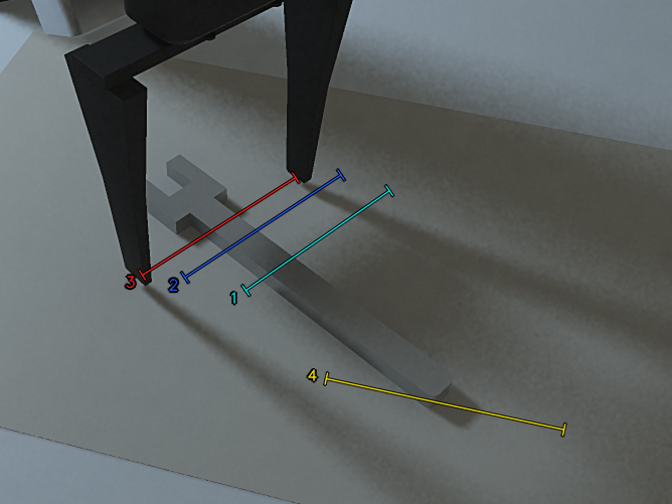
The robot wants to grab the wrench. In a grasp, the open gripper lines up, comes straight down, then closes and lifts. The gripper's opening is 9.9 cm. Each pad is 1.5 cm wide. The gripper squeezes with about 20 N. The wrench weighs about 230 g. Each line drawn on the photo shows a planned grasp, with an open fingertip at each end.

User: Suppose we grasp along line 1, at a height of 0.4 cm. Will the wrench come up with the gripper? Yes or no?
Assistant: Yes
